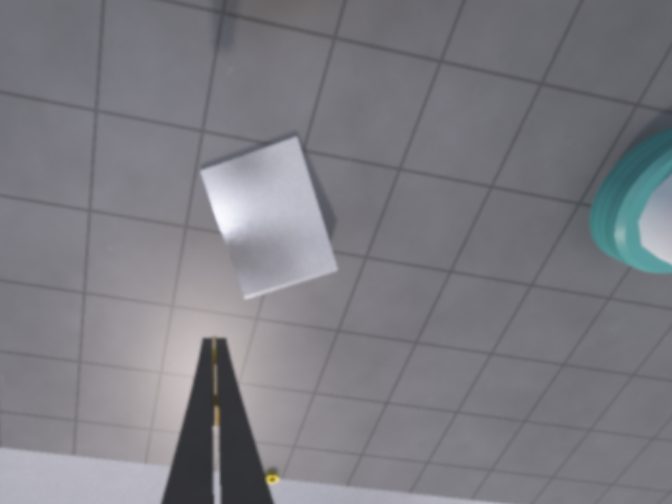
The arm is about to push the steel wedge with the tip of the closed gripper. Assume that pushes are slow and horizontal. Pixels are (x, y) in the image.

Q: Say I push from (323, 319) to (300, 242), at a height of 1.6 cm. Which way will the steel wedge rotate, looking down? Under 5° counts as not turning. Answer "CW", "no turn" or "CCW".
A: CCW
